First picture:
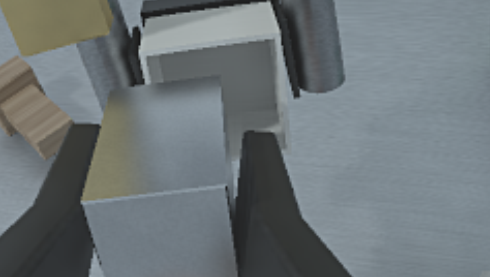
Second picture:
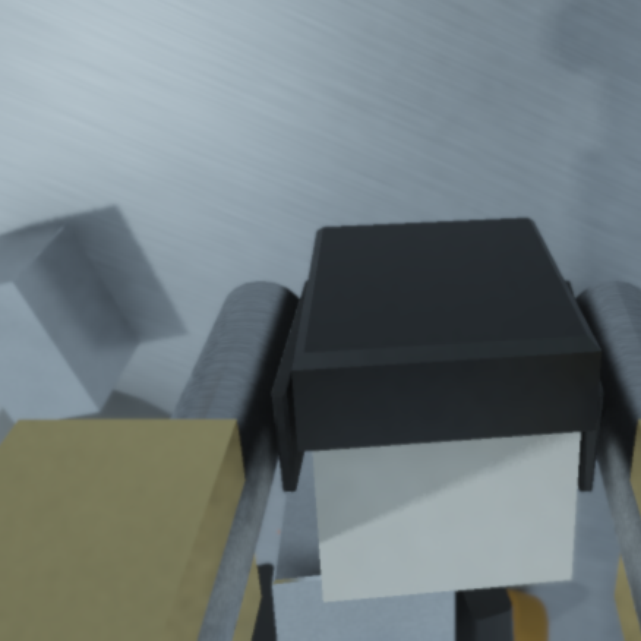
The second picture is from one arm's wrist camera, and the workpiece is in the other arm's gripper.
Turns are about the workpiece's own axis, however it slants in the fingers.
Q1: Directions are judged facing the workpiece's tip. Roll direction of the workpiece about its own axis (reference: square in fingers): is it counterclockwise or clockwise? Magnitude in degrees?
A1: 11° clockwise
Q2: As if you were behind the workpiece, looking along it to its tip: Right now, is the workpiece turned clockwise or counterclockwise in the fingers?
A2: counterclockwise
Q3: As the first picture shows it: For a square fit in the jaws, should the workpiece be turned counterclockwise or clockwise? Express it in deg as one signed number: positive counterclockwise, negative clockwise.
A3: -11
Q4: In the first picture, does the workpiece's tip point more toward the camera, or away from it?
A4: away
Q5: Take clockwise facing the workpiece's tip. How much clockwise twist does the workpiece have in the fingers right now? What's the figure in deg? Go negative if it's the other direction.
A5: 11
